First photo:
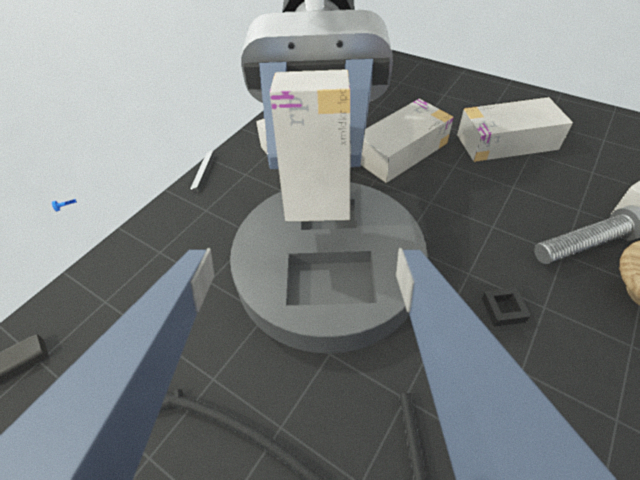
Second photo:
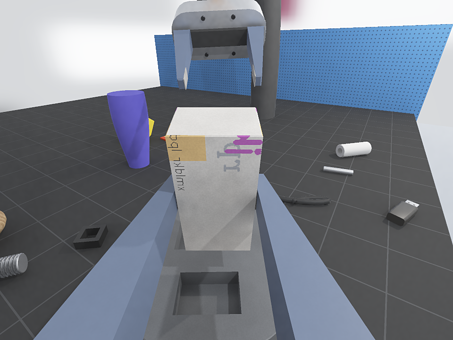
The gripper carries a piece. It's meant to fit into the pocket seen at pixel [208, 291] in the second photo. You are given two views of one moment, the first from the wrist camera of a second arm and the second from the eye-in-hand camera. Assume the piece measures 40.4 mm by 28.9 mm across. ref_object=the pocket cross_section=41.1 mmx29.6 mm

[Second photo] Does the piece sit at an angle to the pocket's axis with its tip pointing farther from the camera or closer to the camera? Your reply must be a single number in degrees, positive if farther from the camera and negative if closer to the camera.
+11
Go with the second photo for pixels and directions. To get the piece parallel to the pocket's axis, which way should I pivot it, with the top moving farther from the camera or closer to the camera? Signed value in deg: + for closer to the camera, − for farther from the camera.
-11
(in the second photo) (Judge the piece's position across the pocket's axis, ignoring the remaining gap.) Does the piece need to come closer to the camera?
Yes.
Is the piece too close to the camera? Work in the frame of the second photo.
No.
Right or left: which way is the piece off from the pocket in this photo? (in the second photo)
It's off to the right.
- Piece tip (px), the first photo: (317, 207)
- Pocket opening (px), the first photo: (328, 214)
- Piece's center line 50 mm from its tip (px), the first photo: (313, 137)
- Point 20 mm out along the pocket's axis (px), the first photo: (327, 194)
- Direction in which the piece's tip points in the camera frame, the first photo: [0.04, 0.77, 0.64]
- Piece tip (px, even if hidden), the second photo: (218, 231)
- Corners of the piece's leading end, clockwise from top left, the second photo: (191, 215), (246, 215), (249, 250), (186, 250)
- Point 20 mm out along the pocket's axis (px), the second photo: (207, 270)
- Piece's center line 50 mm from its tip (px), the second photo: (216, 174)
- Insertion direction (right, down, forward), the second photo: [0.00, 0.89, 0.46]
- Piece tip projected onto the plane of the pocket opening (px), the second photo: (219, 263)
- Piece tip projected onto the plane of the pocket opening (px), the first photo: (319, 237)
